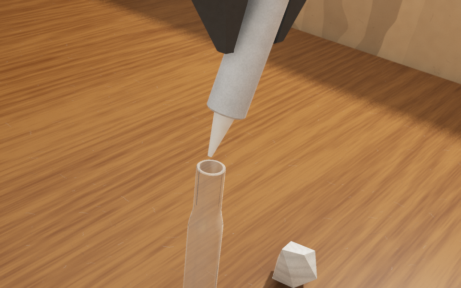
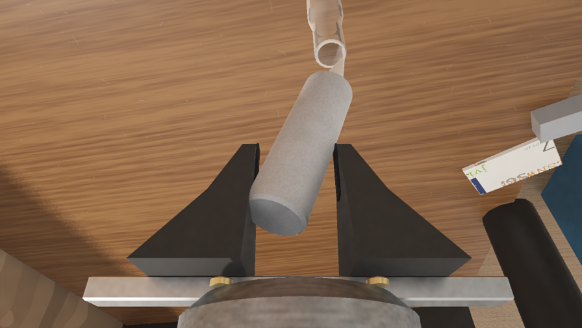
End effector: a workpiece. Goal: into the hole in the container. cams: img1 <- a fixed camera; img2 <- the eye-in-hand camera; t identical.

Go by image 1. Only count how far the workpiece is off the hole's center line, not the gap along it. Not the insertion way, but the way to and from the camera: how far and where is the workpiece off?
4.7 mm too close to the camera
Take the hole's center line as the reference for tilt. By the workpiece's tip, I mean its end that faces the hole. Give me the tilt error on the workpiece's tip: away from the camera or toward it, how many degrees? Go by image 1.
Toward the camera, 12.8°
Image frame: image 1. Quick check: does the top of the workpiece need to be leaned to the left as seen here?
Yes.
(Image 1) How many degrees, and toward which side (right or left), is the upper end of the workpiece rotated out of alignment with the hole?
13.7° to the right
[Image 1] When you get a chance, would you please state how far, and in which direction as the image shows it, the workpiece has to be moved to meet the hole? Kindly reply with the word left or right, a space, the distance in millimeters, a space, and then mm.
right 1.1 mm
